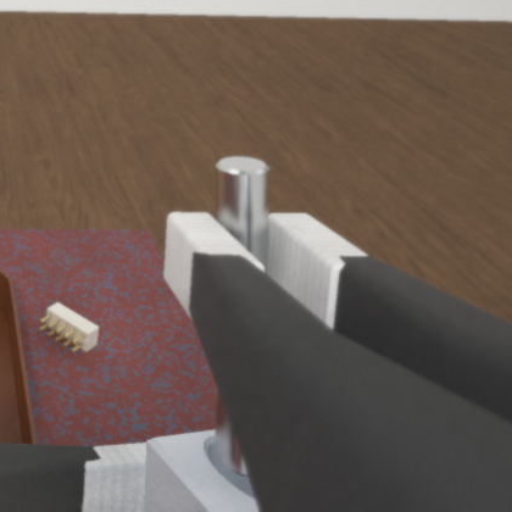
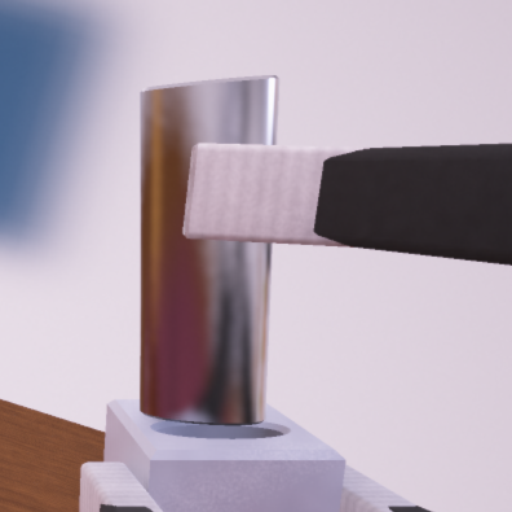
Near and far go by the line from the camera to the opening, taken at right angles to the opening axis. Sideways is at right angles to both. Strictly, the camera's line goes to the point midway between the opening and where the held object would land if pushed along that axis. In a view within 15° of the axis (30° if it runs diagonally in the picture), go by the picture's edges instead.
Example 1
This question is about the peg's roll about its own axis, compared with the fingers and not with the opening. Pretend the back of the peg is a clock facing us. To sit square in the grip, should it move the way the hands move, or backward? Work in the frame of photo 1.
It should move backward, 14.1°.

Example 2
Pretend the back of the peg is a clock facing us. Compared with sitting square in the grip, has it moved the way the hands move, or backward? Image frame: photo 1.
It has moved the way the hands move, 14.1°.

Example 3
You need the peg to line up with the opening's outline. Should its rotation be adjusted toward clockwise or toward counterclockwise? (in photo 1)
It should be adjusted toward counterclockwise.

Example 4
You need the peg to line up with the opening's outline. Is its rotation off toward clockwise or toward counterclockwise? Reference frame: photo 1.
It's off toward clockwise.

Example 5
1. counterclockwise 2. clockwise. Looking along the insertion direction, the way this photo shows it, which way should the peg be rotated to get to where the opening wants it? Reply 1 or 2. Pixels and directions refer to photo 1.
1

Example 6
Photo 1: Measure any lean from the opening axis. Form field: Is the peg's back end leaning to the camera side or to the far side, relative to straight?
The back end leans 2.7° to the far side.

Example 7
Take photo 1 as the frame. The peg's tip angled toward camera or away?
toward

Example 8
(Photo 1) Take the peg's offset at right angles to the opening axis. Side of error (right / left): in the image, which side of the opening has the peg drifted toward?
Left

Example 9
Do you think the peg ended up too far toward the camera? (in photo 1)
No

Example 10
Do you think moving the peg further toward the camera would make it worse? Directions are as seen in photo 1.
No

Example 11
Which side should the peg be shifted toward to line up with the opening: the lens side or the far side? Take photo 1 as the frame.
the lens side

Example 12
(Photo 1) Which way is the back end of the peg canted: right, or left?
It's canted left.
